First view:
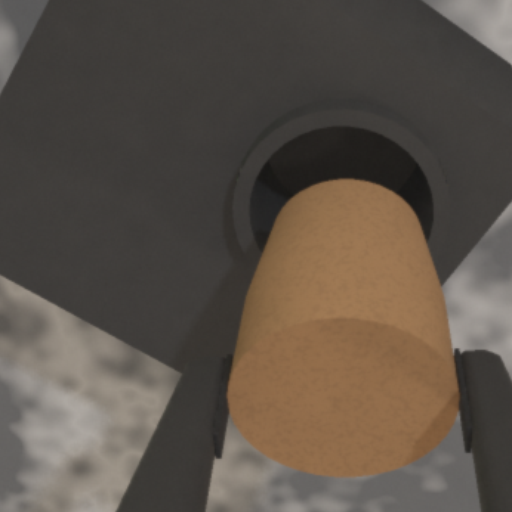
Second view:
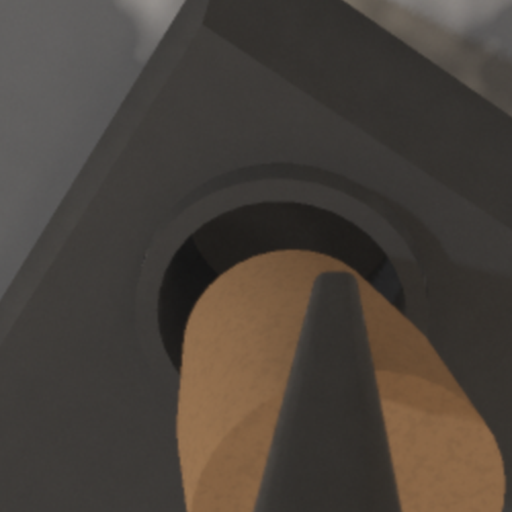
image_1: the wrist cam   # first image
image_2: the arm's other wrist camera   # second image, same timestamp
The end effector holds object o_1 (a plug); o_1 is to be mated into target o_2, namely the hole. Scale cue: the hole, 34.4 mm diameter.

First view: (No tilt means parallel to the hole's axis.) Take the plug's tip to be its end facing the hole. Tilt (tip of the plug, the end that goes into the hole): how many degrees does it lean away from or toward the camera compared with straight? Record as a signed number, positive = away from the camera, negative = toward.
-12.6°

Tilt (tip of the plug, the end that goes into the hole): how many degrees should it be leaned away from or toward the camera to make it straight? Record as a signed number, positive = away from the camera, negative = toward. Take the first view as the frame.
12.6°

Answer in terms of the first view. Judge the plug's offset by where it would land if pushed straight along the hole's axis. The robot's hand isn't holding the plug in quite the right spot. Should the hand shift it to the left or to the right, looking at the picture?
It should shift it to the left.

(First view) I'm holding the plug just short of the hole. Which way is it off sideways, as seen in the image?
Right.

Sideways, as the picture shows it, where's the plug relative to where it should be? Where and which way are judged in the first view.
Too far right

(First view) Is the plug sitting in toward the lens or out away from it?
out

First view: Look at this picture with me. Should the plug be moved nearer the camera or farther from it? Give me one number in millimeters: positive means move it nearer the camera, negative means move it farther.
+0.8 mm

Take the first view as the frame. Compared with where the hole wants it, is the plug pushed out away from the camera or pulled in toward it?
Pushed out
